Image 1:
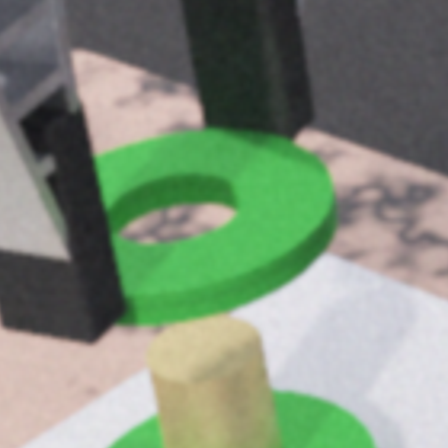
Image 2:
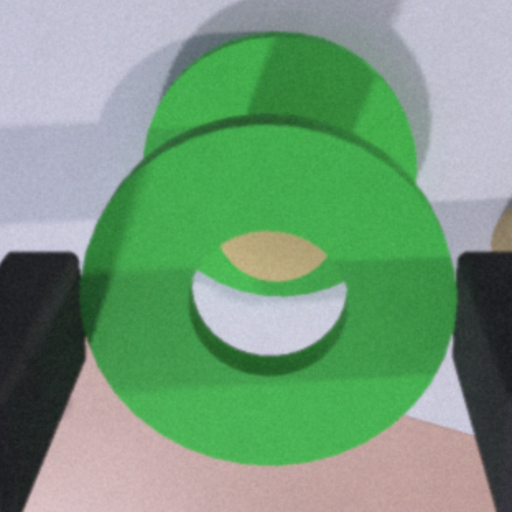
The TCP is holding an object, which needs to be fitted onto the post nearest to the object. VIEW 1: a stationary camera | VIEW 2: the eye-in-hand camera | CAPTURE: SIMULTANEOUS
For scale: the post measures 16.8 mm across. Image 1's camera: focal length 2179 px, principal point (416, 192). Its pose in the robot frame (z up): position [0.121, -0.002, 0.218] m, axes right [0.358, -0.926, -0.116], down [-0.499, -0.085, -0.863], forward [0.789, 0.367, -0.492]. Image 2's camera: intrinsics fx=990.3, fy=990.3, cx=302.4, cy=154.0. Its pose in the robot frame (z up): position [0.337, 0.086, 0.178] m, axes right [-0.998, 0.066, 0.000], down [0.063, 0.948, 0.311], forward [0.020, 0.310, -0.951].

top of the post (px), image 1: (204, 347)
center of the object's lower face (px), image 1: (180, 238)
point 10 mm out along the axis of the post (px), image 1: (192, 288)
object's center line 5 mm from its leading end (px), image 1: (174, 207)
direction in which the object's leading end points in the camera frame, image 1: [0.12, 0.86, 0.49]
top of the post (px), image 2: (276, 226)
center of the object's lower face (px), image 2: (269, 286)
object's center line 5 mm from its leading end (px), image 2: (268, 305)
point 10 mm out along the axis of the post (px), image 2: (274, 255)
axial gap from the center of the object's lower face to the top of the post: 17.9 mm
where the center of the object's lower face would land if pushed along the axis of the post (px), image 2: (273, 230)
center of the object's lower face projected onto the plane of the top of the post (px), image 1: (201, 345)
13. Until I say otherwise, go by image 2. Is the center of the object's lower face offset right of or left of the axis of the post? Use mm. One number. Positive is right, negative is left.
-0.3
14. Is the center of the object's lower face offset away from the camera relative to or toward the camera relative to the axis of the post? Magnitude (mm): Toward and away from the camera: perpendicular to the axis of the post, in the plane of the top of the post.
away, 0.7 mm
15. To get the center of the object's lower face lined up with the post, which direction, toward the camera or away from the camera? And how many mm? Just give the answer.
toward, 0.7 mm
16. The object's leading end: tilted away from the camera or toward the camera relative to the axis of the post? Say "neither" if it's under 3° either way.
neither
